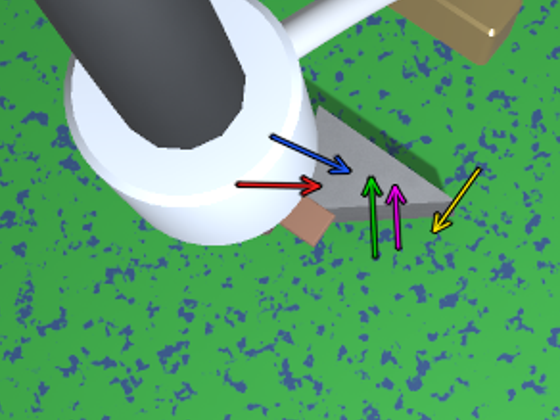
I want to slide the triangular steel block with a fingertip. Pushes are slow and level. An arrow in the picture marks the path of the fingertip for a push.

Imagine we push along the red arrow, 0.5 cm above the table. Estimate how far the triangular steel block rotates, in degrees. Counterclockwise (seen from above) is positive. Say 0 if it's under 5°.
0
